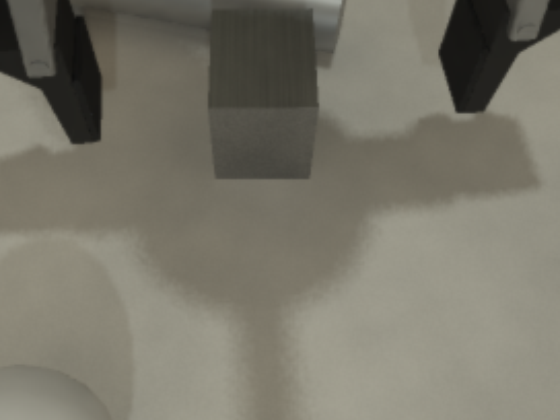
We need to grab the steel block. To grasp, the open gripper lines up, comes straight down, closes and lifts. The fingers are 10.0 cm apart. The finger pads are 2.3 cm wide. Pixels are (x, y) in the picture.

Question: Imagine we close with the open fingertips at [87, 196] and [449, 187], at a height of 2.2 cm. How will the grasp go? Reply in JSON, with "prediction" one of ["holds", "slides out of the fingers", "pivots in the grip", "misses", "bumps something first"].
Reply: {"prediction": "misses"}
